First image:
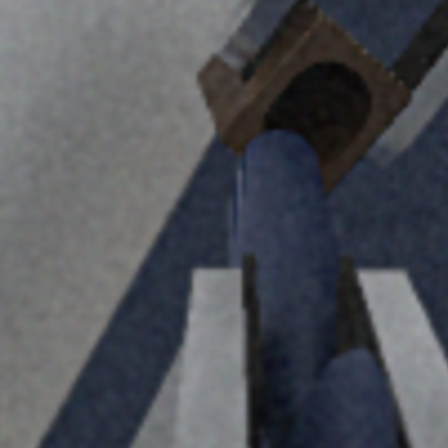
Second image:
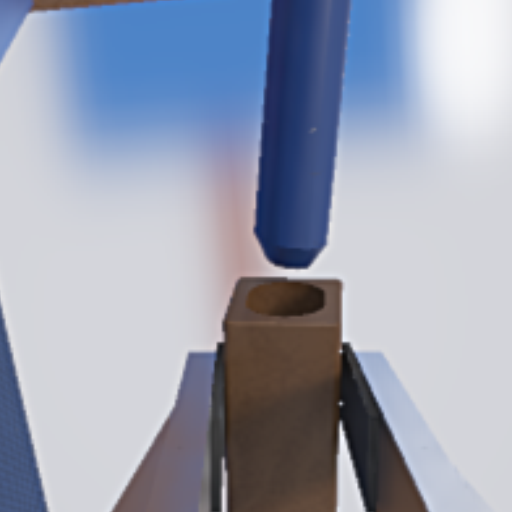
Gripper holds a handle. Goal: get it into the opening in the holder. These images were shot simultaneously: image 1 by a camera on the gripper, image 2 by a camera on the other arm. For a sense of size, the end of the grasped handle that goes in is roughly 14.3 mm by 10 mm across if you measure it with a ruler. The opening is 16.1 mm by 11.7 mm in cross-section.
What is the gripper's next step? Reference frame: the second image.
Tilt the handle's rear end 5° to the left and 3° nearer to the camera, pivoting on its leading end. Twist it 25° clockwise, as seen from its rear end. Shift the handle 9.4 mm nearer to the camera. Then slide it straight in.
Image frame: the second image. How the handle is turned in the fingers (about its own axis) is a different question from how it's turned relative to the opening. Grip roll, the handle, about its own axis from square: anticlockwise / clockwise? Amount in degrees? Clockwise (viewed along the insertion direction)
16° clockwise
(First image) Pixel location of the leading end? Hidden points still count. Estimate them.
(273, 177)
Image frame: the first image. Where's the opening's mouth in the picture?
(316, 117)
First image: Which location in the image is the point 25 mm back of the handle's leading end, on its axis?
(279, 226)
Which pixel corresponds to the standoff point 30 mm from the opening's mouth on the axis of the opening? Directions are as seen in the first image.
(353, 171)
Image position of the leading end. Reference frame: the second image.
(288, 262)
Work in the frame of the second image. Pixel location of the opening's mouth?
(286, 298)
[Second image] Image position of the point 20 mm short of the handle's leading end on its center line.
(299, 134)
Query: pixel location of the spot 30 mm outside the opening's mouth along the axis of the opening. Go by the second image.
(286, 94)
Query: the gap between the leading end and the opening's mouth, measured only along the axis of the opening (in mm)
2.7
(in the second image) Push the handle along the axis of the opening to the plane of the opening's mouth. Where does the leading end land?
(287, 279)
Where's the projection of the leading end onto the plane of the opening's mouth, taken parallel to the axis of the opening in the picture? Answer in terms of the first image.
(271, 172)
